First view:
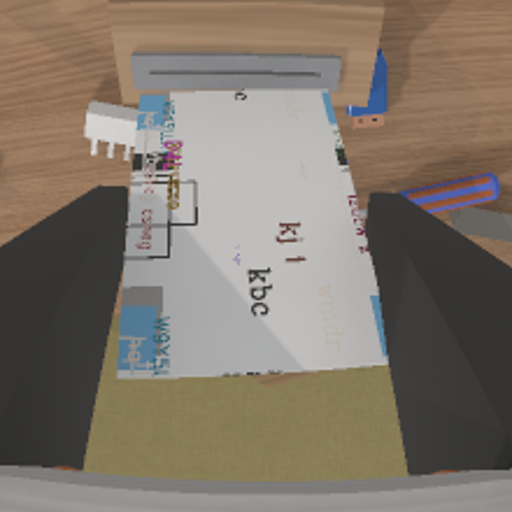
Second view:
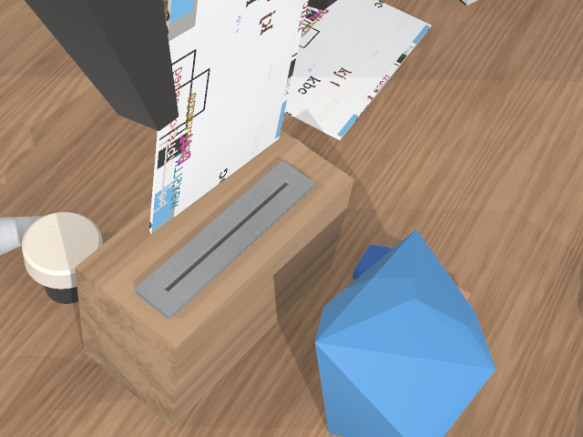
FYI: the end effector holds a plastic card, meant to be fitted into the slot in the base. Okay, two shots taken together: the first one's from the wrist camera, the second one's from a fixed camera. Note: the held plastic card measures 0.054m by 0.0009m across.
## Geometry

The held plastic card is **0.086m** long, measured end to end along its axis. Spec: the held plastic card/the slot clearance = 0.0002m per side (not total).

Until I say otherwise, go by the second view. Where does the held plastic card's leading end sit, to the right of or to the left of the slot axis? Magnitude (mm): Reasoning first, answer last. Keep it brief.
Tip at (217,183), slot at (229,233)
Gap along the axis ≈ 17.5 mm
Pushed straight in, it lands at (214,220)
Its miss has a component of 16.5 px to the left
Scale that way ≈ 3.38 px/mm
Offset = 16.5 / 3.38 = 4.9 mm
=> 4.9 mm left
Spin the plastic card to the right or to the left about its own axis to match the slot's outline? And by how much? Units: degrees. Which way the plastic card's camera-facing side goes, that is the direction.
1° right
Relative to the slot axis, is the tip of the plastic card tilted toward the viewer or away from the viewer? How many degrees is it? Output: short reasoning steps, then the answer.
Tip at (217,183)
50 mm back along its center line: (239,44)
If it were straight, that would be at (228,51)
The difference has a component of 8.2 px away from the viewer
At about 2.8 px/mm, that's 8.2 / 2.8 = 2.9 mm
Its rear end leans asin(2.9 / 50) = 3° that way, so its tip points toward the viewer
=> 3° toward
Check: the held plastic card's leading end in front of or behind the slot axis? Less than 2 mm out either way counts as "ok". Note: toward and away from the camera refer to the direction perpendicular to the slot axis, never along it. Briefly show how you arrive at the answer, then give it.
The second view: tip at (217,183), slot at (229,233)
The first view: tip at (234,91), slot at (235,73)
Let g be the gap along the axis, d the offset away from the second view's camera, and s the offset to the right in the second view
s ≈ -4.9 mm
In the second view it looks 13.6 mm out along the axis: 0.6 g + 0.8 d + 0.01 s = 13.6
In the first view it looks 5.2 mm out along the axis: 0.59 g - 0.51 d + 0.63 s = 5.2
Solving: g = 17.5 mm, d = 4.0 mm
=> behind
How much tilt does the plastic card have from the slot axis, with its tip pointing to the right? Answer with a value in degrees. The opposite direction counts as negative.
-3
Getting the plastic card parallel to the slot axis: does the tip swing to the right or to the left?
right
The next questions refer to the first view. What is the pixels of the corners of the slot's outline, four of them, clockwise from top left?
(153,71), (318,73), (317,76), (153,74)
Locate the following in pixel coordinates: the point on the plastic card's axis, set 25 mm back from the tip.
(239,151)
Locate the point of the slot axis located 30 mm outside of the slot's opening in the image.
(232,136)
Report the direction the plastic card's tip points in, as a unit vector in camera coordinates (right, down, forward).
[-0.07, -0.74, 0.67]
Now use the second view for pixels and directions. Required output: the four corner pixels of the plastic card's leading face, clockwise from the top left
(152,229), (273,140), (275,141), (155,231)
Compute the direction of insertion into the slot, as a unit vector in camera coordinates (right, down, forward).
[-0.11, 0.61, 0.78]
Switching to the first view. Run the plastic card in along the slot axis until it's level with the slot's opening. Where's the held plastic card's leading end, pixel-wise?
(236,56)
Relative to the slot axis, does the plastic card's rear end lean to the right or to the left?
right
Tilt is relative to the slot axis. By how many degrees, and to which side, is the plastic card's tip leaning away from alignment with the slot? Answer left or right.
4 degrees, left
